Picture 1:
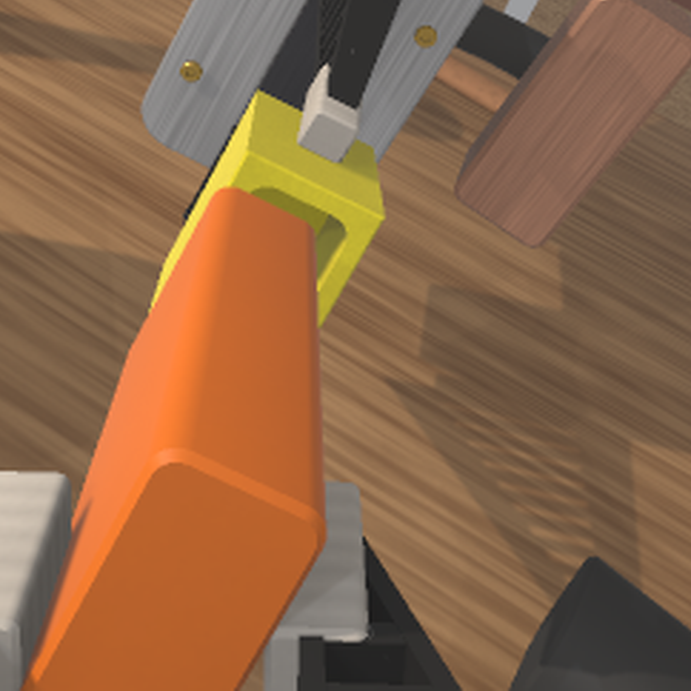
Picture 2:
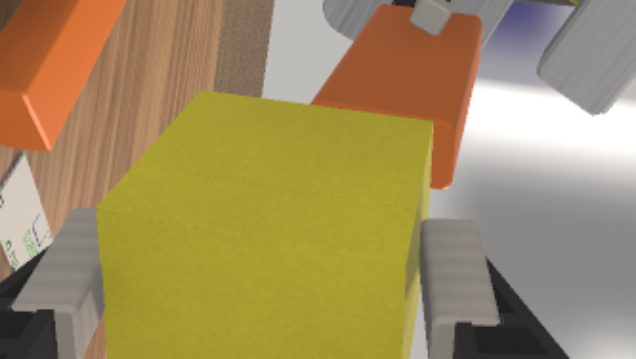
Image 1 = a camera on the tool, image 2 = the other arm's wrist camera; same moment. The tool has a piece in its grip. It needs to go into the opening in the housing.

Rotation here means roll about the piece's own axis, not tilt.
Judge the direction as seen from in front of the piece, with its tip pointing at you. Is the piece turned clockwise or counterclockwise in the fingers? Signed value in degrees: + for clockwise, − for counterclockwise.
-26
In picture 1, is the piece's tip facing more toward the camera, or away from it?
away
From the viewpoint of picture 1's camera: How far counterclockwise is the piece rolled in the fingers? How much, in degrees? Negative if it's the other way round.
-26
